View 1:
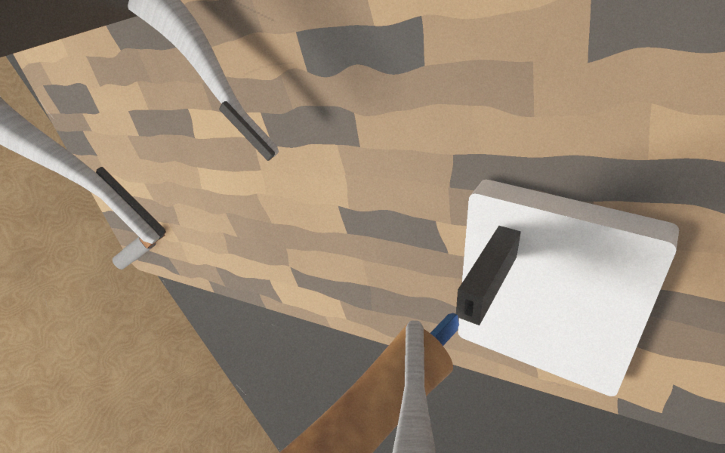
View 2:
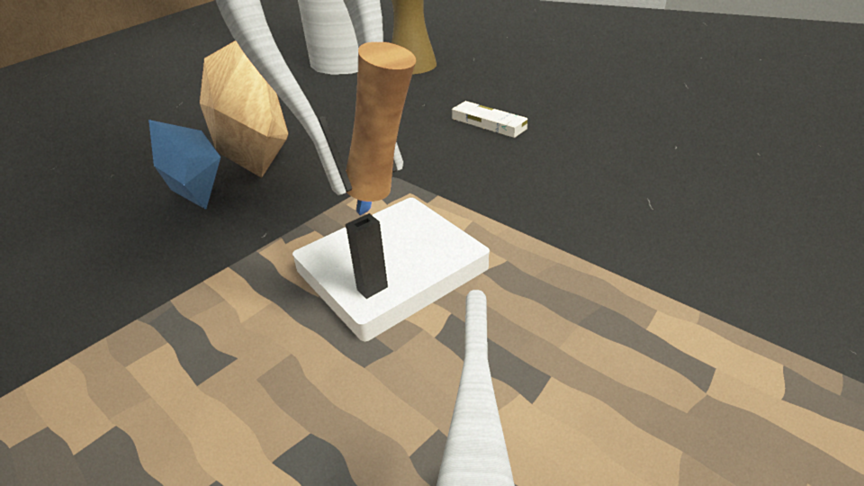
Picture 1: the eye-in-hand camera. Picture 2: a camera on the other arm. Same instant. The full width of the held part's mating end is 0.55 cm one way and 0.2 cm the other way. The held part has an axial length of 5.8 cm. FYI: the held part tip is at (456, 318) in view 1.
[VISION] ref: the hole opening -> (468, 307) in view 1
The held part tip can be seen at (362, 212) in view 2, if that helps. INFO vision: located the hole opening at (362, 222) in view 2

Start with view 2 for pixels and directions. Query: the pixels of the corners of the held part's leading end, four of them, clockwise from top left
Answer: (357, 213), (365, 209), (368, 211), (360, 215)
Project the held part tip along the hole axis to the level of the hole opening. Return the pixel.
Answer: (364, 224)
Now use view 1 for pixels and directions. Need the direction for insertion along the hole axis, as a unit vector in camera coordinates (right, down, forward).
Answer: [0.51, -0.53, 0.68]
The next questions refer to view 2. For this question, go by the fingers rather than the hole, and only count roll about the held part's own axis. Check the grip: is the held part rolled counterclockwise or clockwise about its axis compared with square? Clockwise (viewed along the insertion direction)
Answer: Counterclockwise
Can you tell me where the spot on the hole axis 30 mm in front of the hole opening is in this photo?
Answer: (350, 147)
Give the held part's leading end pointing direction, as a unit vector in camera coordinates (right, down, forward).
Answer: [-0.21, 0.70, 0.68]
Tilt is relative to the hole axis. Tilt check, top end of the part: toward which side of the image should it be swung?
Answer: Left
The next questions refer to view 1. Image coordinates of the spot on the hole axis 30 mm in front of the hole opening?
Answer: (418, 392)
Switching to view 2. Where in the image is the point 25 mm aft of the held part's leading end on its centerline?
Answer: (372, 154)
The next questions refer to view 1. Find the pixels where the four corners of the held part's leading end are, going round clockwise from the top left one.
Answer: (452, 312), (457, 314), (459, 324), (455, 322)
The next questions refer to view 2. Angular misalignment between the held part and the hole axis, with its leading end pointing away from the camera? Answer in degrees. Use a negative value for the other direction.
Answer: 9
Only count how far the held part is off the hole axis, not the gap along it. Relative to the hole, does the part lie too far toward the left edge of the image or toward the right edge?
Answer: It lies too far toward the right edge.
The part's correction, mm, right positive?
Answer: -1 mm
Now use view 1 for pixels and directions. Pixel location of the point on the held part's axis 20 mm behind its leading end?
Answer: (406, 371)
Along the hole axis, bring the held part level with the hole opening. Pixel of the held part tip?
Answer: (463, 306)
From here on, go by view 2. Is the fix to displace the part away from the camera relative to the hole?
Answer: Yes
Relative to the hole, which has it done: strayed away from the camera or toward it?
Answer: toward
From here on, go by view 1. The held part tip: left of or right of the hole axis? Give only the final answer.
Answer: Left
